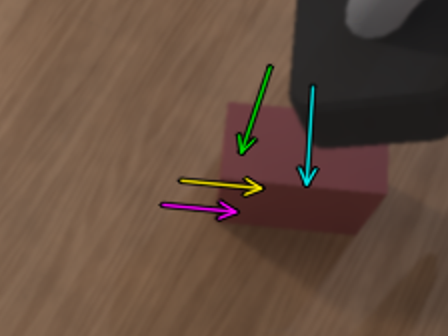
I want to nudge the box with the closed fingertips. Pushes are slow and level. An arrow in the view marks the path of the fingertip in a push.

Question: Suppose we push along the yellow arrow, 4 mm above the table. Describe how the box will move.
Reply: It slides along with almost no turn.
